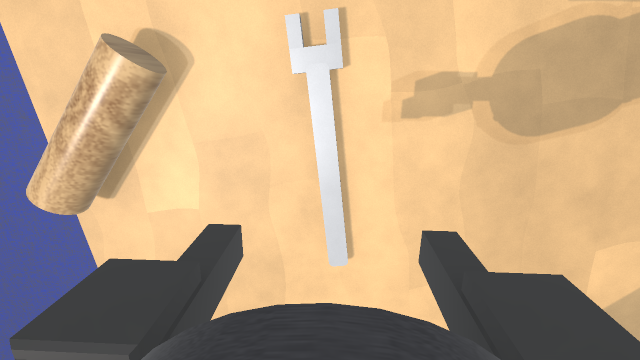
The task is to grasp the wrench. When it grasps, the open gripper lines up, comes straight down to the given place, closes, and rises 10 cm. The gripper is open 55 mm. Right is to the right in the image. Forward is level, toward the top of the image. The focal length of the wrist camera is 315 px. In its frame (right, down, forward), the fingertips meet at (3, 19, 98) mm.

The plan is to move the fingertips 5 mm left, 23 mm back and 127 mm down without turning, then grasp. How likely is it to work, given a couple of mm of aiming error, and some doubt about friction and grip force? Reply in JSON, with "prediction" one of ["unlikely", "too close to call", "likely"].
{"prediction": "likely"}

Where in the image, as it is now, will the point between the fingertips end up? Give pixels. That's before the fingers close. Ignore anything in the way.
(325, 182)
